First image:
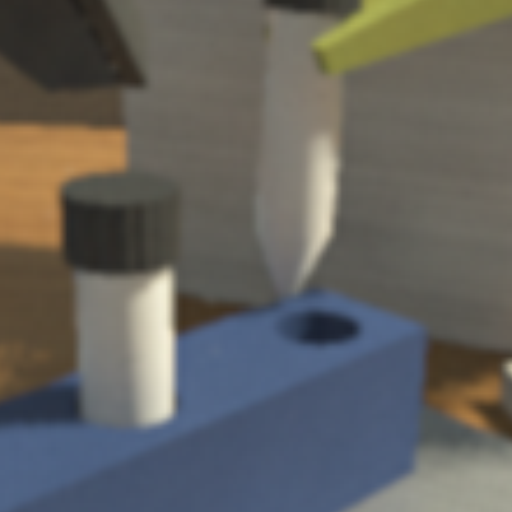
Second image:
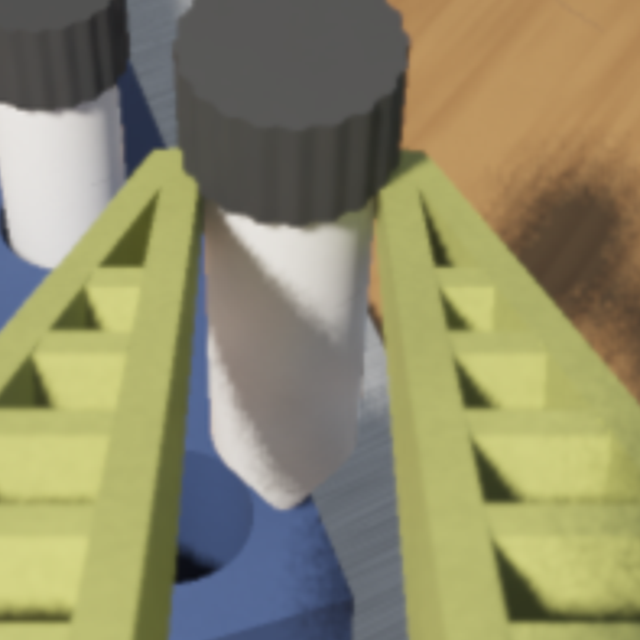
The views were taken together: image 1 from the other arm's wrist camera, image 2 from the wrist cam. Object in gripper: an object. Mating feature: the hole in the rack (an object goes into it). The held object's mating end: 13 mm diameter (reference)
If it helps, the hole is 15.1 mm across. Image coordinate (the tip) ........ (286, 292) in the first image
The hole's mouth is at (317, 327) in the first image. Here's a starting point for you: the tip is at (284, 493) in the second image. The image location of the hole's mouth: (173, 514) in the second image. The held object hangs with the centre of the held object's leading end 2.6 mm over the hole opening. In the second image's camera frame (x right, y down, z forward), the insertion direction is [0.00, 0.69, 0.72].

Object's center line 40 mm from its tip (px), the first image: (307, 61)
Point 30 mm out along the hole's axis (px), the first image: (323, 153)
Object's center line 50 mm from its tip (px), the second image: (290, 125)
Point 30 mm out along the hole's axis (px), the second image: (156, 300)
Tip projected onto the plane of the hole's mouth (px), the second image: (284, 510)
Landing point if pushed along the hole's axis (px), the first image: (286, 306)

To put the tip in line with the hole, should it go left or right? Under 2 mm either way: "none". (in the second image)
Left

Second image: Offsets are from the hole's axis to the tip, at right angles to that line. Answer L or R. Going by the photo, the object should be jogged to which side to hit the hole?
L

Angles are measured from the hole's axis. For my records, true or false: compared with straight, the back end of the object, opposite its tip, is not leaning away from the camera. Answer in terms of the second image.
True

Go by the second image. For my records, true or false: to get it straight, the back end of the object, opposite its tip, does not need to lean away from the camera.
False

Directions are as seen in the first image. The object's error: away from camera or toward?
Away from the camera.

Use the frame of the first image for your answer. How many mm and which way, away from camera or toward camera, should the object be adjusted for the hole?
8.8 mm toward the camera.
